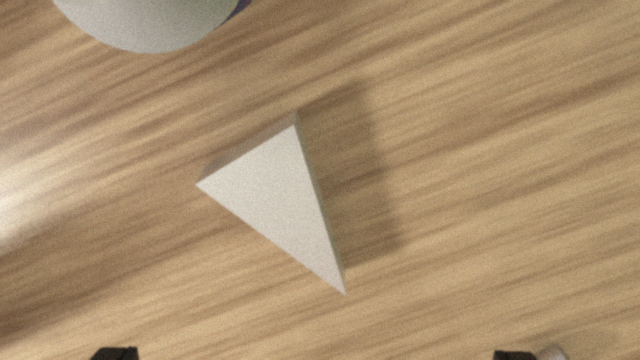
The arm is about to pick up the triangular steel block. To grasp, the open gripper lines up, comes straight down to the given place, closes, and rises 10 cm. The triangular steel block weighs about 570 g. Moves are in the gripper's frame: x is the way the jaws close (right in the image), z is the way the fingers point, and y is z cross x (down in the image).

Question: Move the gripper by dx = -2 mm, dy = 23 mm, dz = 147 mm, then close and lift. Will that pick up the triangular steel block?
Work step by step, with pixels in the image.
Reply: Open fingertips: (230, 191) and (397, 193)
Their height above the table: 9 mm
Way in: a finger hits the triangular steel block at (225, 206).
Answer: No.
